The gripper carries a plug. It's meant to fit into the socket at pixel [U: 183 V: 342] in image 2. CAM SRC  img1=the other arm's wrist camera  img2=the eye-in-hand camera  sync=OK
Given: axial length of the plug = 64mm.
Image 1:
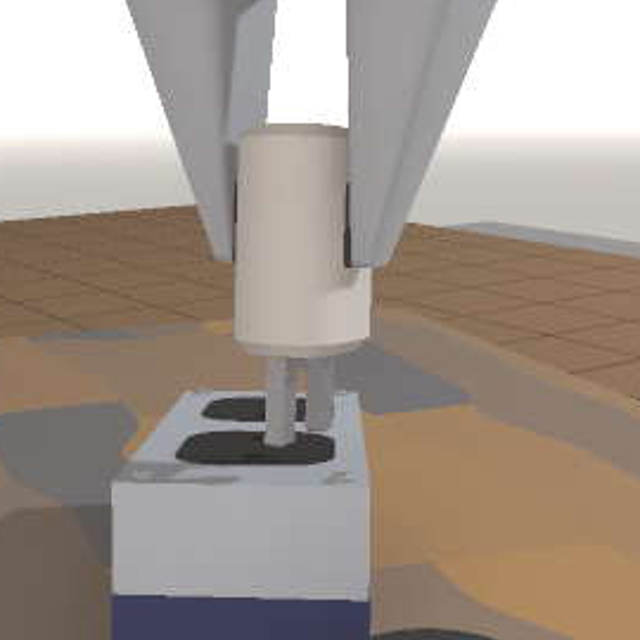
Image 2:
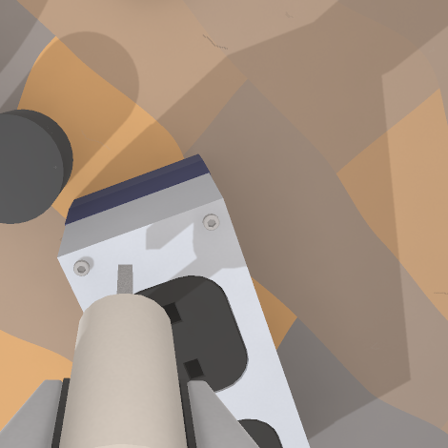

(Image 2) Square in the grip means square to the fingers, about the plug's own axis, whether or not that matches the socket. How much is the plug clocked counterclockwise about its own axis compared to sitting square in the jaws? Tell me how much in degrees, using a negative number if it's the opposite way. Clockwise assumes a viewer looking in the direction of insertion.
+1.5
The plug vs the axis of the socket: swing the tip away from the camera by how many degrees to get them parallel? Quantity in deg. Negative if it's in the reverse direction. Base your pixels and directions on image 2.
+0.9
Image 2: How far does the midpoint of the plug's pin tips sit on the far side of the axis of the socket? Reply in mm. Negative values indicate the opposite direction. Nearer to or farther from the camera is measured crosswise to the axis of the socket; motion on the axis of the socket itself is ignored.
-19.2
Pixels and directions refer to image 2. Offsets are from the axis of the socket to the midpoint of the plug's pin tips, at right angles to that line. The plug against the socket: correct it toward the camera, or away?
away
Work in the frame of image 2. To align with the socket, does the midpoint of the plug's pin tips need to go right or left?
Right
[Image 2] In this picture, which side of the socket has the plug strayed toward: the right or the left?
It has strayed toward the left.
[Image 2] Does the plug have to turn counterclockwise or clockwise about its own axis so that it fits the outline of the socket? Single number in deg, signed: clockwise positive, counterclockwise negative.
-20.2
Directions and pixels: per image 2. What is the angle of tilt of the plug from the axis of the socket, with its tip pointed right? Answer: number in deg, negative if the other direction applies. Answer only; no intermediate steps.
+1.1
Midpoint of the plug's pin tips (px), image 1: (299, 436)
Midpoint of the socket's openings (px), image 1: (256, 446)
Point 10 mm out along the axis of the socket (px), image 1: (256, 403)
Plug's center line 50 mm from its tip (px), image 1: (306, 197)
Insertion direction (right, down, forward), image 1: [0.00, 0.99, 0.11]
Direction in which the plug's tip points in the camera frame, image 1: [-0.02, 0.99, 0.10]
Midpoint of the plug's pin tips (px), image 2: (126, 307)
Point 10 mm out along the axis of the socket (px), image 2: (187, 365)
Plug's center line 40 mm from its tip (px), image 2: (124, 422)
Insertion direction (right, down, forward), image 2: [-0.02, -0.29, 0.96]
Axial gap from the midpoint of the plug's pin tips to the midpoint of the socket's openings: 6.4 mm
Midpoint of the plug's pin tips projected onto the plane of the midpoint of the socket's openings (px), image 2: (125, 294)
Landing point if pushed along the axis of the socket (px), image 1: (299, 466)
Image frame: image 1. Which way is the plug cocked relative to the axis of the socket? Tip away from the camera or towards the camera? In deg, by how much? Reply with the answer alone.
Towards, 0.5 deg
